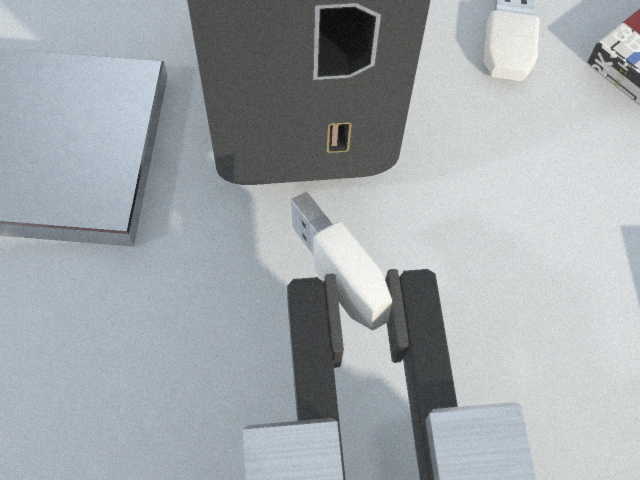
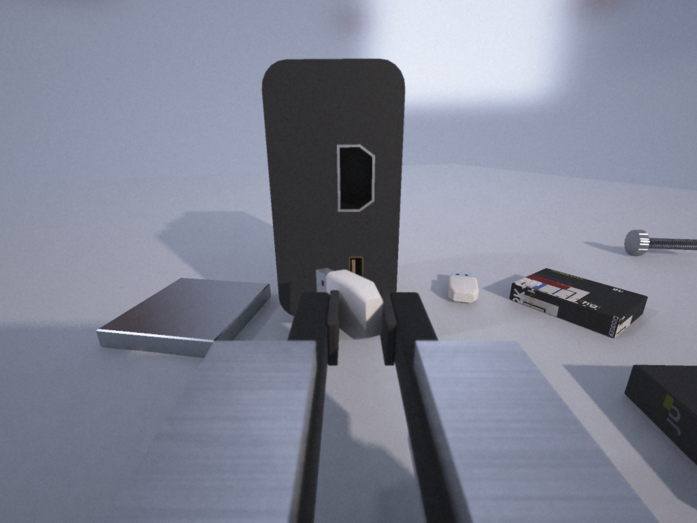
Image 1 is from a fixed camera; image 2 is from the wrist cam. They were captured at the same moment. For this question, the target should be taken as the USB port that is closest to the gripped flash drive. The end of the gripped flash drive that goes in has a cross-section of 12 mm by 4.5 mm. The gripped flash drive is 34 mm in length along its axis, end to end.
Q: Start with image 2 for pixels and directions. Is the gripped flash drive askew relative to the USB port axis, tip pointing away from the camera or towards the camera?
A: away
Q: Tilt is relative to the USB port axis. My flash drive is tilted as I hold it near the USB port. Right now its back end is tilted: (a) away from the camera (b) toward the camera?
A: b
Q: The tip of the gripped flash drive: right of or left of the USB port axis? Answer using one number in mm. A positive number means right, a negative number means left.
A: -12
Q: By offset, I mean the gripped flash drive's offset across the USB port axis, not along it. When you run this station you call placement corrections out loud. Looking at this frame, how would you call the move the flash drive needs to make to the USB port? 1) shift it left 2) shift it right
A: 2
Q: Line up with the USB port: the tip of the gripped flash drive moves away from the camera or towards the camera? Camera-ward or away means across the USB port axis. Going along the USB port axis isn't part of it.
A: away
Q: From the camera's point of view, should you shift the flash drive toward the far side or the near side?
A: The far side
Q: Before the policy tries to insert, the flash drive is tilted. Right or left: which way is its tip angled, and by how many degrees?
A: Left, 26.8 degrees
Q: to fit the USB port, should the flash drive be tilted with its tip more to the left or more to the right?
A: right
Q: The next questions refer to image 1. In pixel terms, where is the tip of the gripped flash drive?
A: x=299, y=209
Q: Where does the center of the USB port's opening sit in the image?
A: x=338, y=137
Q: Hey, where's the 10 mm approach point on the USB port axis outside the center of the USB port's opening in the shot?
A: x=343, y=171
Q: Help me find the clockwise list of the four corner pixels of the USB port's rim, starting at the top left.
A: x=330, y=124, x=349, y=123, x=346, y=150, x=328, y=151
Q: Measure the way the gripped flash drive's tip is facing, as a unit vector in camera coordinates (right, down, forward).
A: [-0.54, -0.70, 0.47]
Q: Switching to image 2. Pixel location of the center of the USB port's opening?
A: x=356, y=272
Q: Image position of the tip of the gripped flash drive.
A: x=322, y=285
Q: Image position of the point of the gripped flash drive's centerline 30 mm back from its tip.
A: x=367, y=313
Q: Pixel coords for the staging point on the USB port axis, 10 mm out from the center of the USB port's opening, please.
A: x=356, y=281
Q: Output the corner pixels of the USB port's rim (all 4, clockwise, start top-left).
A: x=350, y=257, x=362, y=257, x=361, y=286, x=350, y=286
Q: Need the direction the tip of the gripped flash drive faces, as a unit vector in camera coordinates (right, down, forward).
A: [-0.46, -0.18, 0.87]
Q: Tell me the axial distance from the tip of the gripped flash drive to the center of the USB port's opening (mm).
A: 22 mm
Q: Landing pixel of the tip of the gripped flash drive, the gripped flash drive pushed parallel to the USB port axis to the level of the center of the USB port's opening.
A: x=326, y=263
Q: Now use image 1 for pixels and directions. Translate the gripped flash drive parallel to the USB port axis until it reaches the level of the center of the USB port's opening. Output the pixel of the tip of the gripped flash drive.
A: x=292, y=132
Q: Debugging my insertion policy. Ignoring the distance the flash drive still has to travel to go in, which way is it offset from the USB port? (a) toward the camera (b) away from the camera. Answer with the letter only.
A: a
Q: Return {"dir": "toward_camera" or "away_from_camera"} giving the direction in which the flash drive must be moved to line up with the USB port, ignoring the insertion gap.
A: {"dir": "away_from_camera"}
